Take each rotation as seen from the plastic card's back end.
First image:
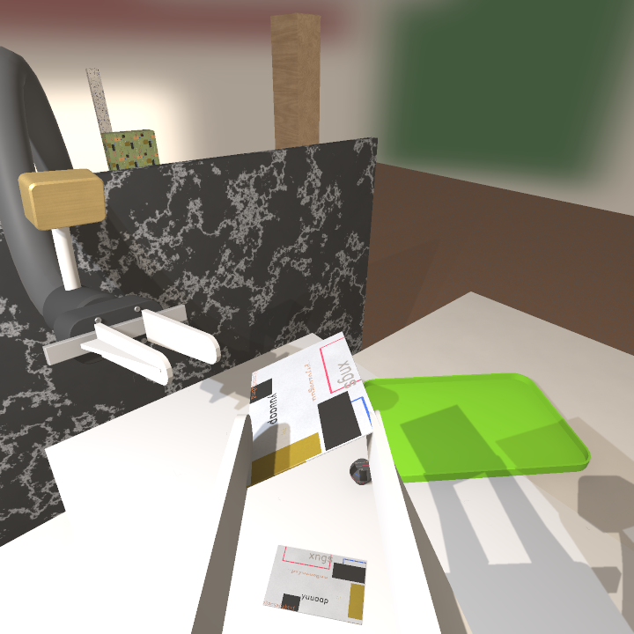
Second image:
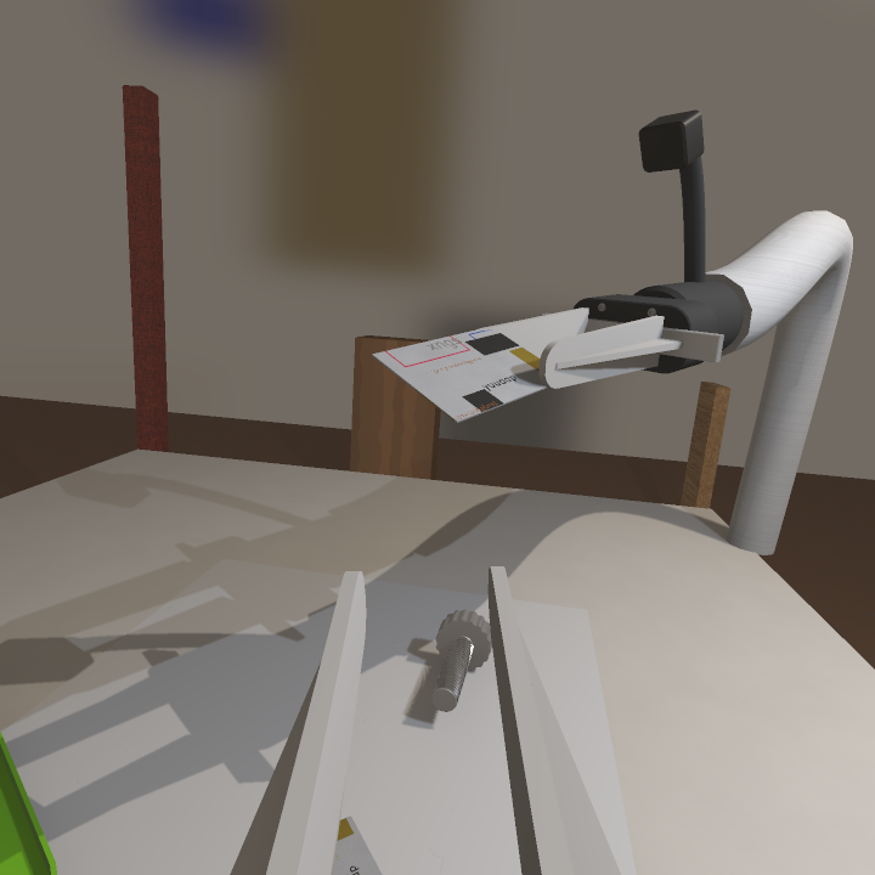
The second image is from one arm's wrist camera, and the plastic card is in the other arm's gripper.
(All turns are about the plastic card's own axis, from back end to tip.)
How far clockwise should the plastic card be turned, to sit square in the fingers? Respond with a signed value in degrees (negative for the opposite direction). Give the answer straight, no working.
23
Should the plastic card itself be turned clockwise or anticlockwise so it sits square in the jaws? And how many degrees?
clockwise, 23°
